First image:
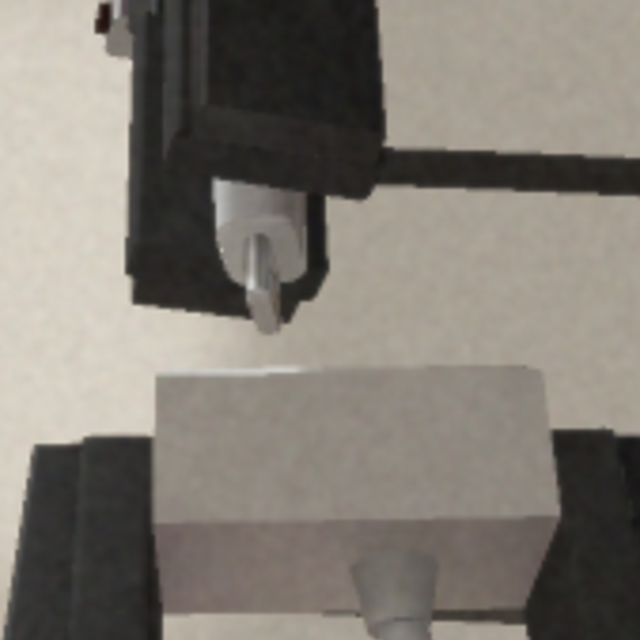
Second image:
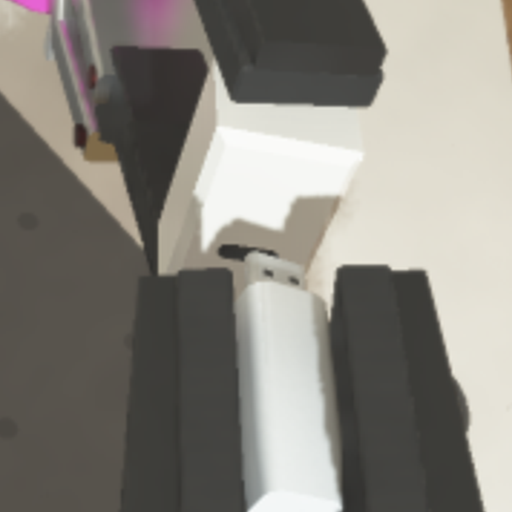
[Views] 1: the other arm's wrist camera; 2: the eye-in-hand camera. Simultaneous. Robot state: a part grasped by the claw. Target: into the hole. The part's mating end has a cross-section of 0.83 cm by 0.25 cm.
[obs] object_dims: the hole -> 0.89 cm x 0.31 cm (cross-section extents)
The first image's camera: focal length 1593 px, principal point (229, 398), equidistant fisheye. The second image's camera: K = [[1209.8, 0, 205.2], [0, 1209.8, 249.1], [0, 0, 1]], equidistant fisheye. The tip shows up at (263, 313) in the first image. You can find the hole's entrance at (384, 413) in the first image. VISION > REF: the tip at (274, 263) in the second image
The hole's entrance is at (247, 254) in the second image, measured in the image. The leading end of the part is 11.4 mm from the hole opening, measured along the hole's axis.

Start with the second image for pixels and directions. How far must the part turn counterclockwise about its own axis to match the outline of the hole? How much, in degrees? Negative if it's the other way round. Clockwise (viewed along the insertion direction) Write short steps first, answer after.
Across its tip, its midline runs from (246, 254) to (302, 271)
Matched to the hole, that would run from (244, 258) to (305, 267)
So it's rolled about 11° clockwise
Final answer: 11

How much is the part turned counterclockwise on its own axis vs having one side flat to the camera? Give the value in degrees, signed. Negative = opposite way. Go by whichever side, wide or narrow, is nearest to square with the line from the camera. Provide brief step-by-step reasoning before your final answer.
Across its tip, its midline runs from (246, 254) to (302, 271)
Square to the camera, that would run from (243, 265) to (306, 260)
So it's rolled about 31° clockwise
Final answer: -31

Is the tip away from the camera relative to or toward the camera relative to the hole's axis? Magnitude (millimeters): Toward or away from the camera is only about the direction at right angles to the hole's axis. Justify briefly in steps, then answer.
The second image: tip at (274, 263), hole at (247, 254)
The first image: tip at (263, 313), hole at (384, 413)
Let g be the gap along the axis, d the offset away from the second image's camera, and s the offset to the right in the second image
s ≈ 3.5 mm
In the second image it looks 1.3 mm out along the axis: 0.74 g + 0.67 d - 0.01 s = 1.3
In the first image it looks 10.6 mm out along the axis: 0.87 g - 0.21 d - 0.45 s = 10.6
Solving: g = 11.4 mm, d = -10.6 mm
Final answer: 10.6 mm toward

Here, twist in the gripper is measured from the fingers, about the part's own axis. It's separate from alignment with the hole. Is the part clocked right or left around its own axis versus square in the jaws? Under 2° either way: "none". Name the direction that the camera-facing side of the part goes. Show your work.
Across its tip, its midline runs from (246, 254) to (302, 271)
Square in the fingers, that would run from (242, 263) to (306, 262)
So it's rolled about 25° right
Final answer: Right

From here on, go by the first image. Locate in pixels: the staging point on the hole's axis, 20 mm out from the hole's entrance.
(371, 242)

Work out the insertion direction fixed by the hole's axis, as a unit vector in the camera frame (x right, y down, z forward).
[0.01, 0.86, -0.51]

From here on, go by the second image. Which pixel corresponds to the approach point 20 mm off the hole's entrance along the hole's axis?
(255, 368)

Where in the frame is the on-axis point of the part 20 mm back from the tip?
(285, 390)

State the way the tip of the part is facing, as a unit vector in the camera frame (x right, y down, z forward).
[-0.02, -0.74, 0.68]

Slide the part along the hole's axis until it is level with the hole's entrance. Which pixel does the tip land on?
(269, 200)

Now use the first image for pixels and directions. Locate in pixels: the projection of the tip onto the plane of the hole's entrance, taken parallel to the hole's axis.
(266, 414)

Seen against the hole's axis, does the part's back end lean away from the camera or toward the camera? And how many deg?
0°
